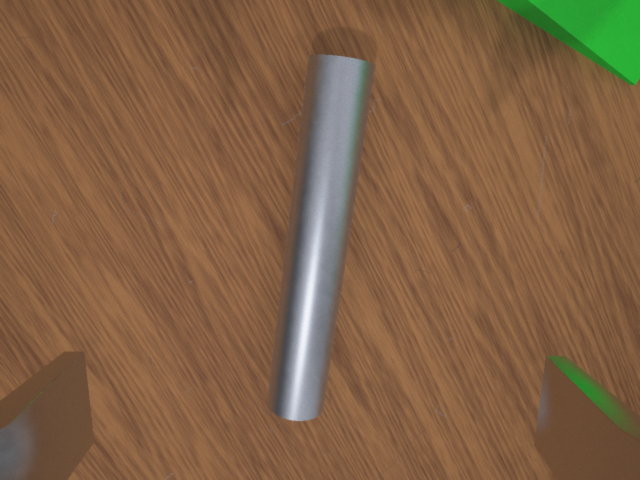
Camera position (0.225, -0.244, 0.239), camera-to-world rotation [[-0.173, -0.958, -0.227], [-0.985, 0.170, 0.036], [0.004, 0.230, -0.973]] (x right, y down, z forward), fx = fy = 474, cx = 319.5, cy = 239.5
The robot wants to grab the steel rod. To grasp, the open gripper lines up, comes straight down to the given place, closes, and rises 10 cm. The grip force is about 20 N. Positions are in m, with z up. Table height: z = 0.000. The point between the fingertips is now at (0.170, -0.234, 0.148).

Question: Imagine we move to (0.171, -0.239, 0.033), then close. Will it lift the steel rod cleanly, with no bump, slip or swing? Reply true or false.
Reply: false

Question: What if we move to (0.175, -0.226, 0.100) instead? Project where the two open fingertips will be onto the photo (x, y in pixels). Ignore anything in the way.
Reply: (134, 302) and (444, 305)

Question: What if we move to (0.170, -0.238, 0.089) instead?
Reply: (184, 298) and (472, 301)

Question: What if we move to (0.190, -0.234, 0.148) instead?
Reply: (61, 312) and (533, 316)

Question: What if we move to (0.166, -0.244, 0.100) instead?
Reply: (196, 317) and (503, 320)

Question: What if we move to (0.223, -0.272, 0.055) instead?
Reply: (264, 119) and (519, 122)

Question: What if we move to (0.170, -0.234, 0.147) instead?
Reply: (93, 394) and (537, 398)
